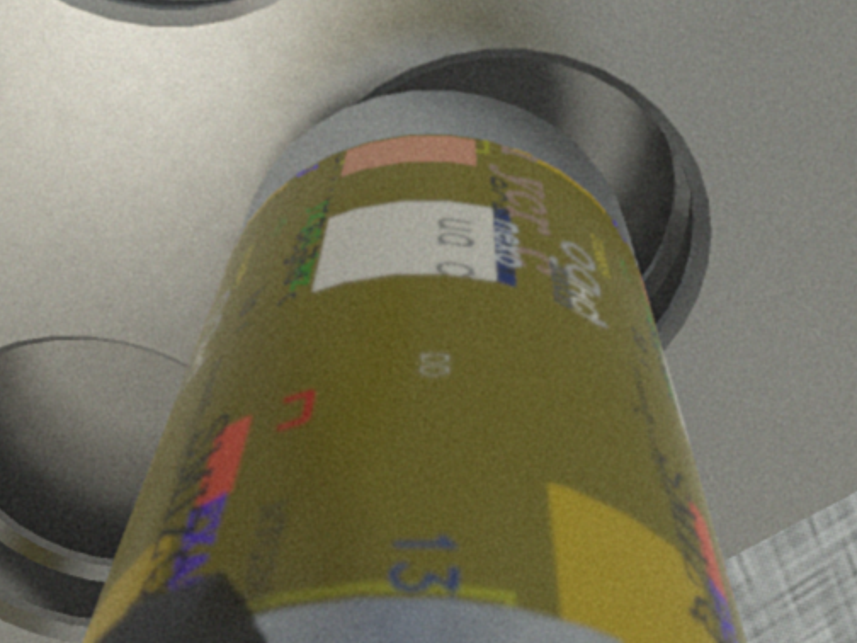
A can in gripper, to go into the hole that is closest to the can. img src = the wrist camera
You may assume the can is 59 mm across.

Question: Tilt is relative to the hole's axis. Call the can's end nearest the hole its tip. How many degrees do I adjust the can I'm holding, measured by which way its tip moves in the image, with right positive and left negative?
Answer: -2°
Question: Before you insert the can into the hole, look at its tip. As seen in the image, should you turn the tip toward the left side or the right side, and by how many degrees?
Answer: The left side, 2 degrees
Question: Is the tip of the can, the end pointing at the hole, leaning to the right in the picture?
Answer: Yes
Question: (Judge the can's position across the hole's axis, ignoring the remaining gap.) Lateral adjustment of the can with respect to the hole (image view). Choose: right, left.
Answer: Right
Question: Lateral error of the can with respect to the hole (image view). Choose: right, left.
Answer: Left
